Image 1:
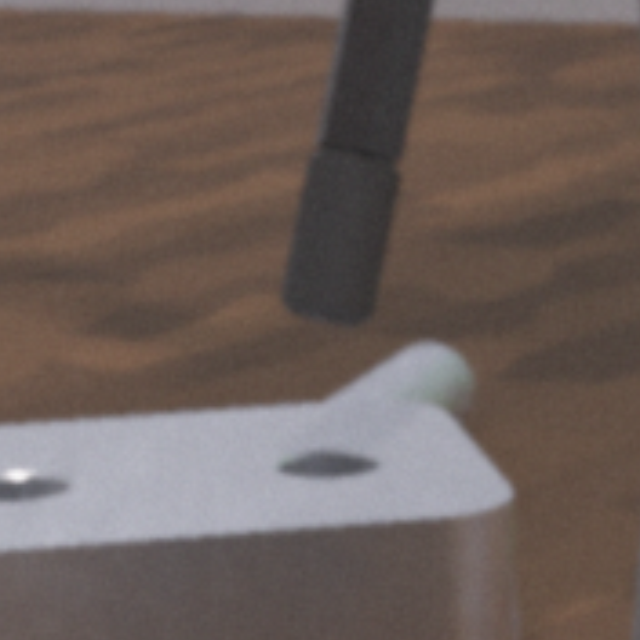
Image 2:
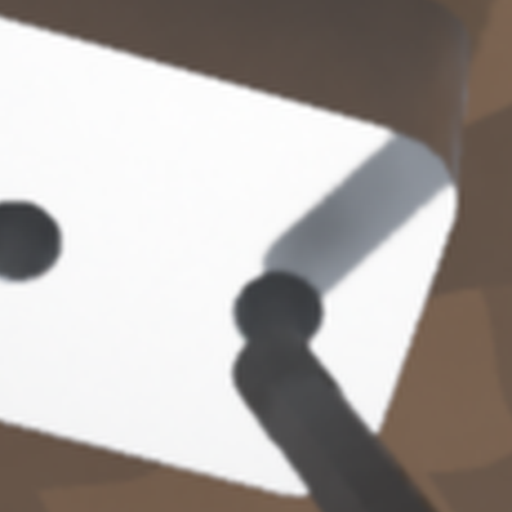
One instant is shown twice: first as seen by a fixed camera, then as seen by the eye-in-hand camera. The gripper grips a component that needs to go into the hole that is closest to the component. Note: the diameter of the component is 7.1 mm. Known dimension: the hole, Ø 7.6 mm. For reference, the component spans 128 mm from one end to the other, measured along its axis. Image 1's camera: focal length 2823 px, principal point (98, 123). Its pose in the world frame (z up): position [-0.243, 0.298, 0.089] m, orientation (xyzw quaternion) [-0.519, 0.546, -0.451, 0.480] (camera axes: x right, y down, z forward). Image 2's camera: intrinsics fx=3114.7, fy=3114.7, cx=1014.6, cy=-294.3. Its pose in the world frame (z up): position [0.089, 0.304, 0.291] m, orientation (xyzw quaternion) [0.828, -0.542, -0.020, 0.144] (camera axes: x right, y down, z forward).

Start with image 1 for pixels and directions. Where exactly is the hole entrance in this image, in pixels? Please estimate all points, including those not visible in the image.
(328, 463)
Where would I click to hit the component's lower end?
(323, 320)
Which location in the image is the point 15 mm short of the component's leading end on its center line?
(363, 125)
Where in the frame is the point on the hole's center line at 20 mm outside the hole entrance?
(316, 200)
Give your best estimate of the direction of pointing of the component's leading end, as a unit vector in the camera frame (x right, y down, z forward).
[-0.21, 0.97, -0.11]
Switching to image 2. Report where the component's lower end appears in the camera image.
(269, 364)
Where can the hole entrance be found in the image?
(278, 313)
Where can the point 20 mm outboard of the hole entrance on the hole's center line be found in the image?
(253, 422)
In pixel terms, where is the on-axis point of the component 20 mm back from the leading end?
(329, 445)
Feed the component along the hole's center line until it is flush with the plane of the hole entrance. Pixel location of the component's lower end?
(282, 308)
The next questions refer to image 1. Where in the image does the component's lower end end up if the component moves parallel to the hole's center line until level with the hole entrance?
(330, 461)
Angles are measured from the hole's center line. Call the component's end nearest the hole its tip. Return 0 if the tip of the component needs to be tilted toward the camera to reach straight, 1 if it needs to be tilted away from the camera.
1
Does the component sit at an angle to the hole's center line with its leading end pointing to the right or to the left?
Left
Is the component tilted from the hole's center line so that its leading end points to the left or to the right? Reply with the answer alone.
Left
